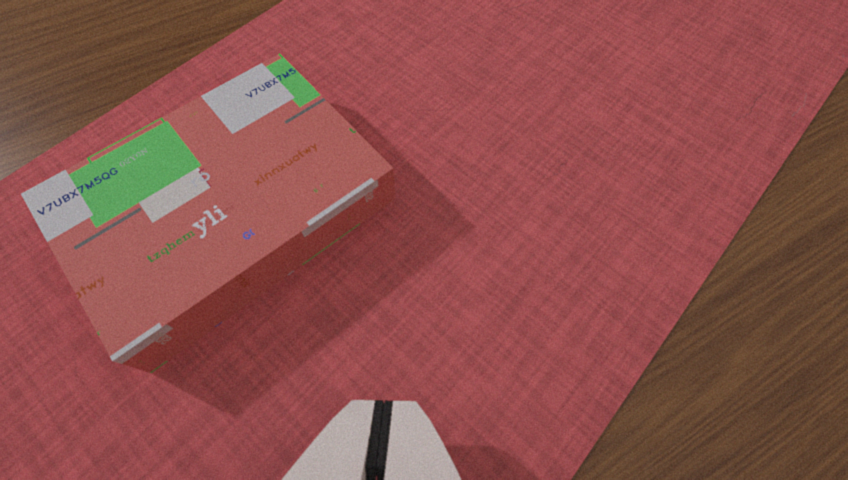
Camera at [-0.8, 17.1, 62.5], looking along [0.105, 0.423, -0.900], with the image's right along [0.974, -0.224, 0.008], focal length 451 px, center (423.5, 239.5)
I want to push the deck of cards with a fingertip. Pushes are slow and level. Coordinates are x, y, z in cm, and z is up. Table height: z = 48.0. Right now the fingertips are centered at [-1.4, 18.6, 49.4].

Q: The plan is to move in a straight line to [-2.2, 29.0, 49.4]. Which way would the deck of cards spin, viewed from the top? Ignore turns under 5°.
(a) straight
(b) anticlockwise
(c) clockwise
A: b

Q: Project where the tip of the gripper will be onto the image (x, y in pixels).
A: [309, 118]
